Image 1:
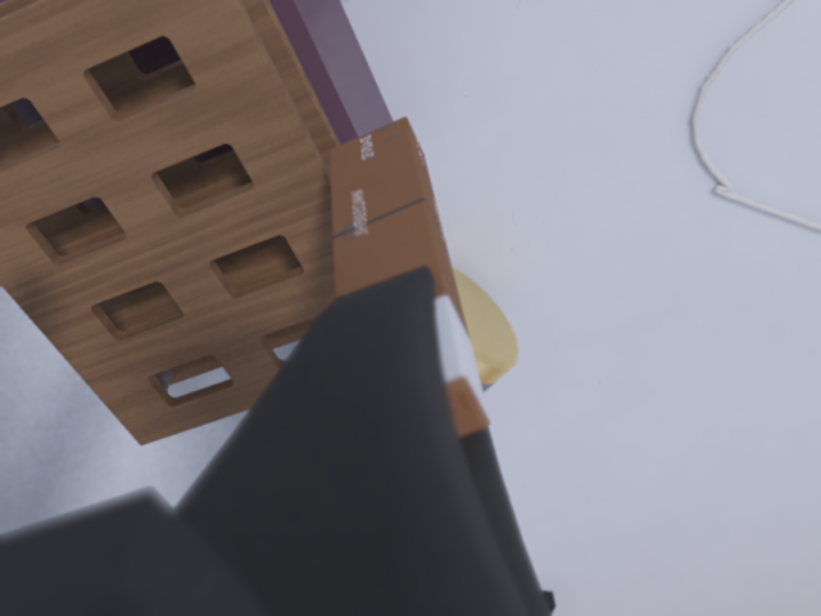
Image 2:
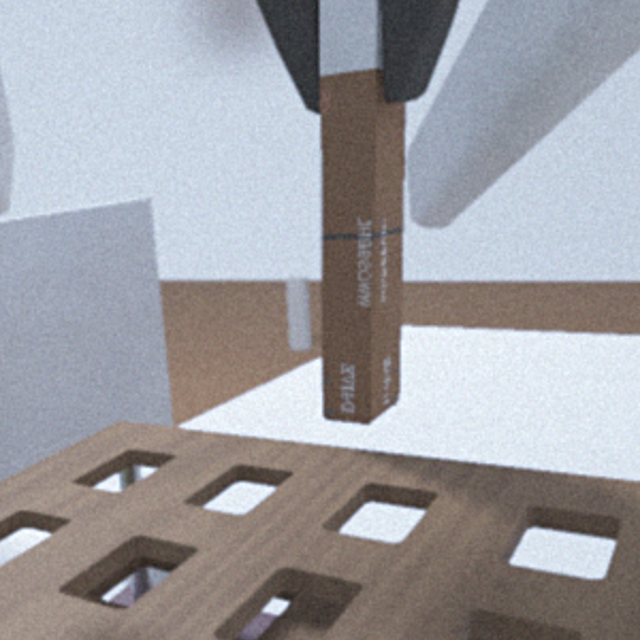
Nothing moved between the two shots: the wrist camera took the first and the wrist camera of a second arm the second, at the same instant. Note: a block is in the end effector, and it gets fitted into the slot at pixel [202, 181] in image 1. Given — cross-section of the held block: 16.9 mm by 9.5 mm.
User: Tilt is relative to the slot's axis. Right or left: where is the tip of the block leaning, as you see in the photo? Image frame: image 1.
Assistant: left

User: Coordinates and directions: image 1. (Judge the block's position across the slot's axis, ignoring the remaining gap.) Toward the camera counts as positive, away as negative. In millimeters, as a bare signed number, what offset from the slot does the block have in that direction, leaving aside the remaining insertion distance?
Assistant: 15.1

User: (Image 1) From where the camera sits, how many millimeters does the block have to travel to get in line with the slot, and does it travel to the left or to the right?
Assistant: 33.3 mm, to the left

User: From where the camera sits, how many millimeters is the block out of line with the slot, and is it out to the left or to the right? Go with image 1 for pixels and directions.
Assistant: 33.3 mm, to the right
